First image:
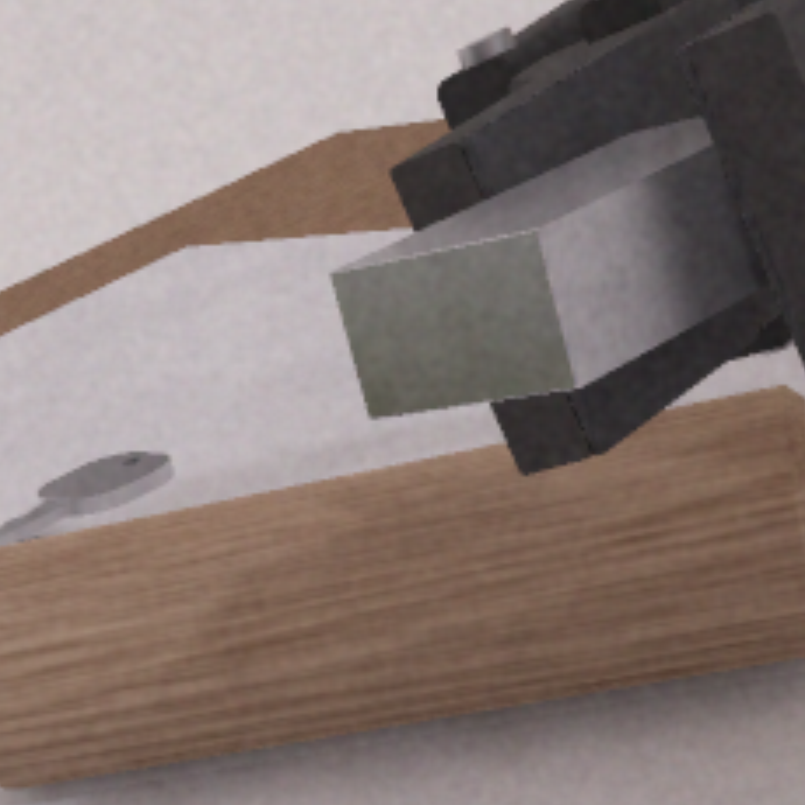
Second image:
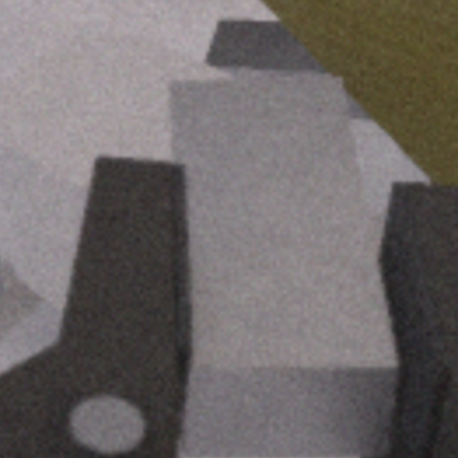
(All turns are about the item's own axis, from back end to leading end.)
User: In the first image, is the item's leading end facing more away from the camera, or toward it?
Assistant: toward
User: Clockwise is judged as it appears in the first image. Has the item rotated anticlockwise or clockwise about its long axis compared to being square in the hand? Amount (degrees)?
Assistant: 7° clockwise
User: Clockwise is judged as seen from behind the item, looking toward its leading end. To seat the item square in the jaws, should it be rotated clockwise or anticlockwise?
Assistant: clockwise
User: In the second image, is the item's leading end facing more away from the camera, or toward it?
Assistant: away
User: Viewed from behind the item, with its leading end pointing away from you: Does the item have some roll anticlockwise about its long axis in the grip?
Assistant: yes
